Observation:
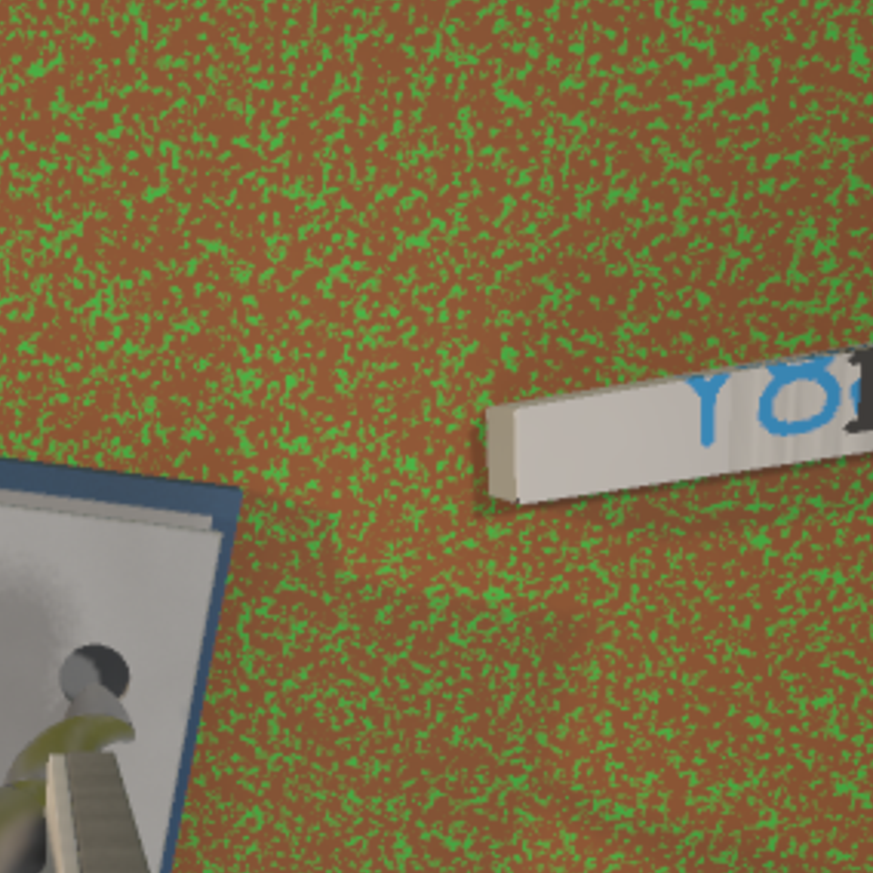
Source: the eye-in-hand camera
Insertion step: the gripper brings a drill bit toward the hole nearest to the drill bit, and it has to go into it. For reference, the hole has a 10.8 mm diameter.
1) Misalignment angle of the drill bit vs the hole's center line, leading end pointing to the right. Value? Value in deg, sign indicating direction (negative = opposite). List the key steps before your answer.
Leading end at x=109, y=713
50 mm back along its center line: x=2, y=839
If it were straight, that would be at x=99, y=852
The difference has a component of 98.4 px to the left
At about 9.72 px/mm, that's 98.4 / 9.72 = 10.1 mm
Its rear end leans asin(10.1 / 50) = 12° that way, so its leading end points to the right
Answer: 12
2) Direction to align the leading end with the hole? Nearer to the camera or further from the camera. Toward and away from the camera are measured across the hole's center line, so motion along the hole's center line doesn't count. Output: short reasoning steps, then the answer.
Leading end at x=109, y=713, hole at x=94, y=678
Gap along the axis ≈ 8.5 mm
Pushed straight in, it lands at x=110, y=697
Its miss has a component of 17.3 px further from the camera
Scale that way ≈ 6.32 px/mm
Offset = 17.3 / 6.32 = 2.7 mm
Answer: Nearer
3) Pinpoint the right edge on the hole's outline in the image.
x=129, y=682
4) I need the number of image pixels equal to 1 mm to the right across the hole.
6.6
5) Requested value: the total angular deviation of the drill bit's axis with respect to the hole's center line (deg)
12
